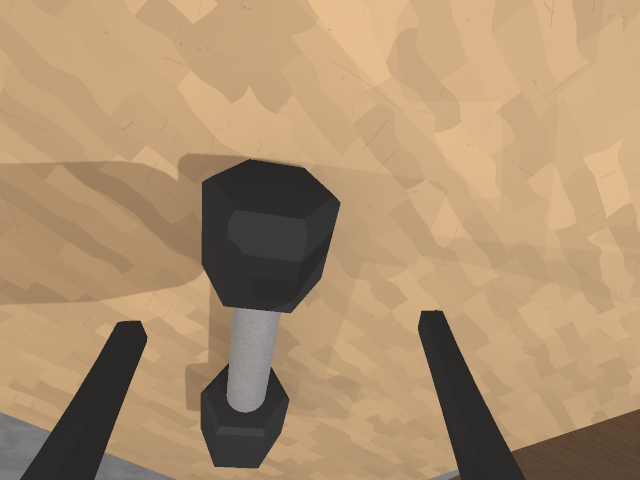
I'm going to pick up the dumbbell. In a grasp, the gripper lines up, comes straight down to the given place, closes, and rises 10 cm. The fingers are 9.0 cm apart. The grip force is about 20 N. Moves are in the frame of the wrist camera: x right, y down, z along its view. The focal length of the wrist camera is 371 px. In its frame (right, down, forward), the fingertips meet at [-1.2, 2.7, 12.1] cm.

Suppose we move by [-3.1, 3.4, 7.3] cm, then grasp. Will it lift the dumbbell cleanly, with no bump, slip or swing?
No
